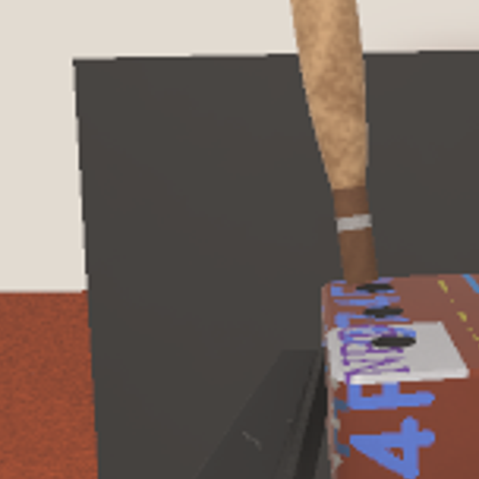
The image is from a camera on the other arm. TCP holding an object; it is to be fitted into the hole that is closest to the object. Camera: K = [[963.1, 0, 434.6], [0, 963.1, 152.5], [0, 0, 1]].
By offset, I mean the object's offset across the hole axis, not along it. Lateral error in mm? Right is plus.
-2.3 mm
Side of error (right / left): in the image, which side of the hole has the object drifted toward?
Left
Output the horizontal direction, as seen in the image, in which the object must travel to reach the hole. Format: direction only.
right
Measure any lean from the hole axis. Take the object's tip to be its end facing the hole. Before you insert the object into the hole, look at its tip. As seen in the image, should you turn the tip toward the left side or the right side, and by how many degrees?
The left side, 6 degrees
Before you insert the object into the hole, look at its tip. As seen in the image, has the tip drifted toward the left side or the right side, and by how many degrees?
The right side, 6 degrees
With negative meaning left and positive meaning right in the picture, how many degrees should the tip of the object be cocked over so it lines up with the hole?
-6°
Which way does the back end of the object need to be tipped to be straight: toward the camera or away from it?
The back end needs to be tipped toward the camera.
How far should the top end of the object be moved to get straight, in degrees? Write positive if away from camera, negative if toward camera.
-10°
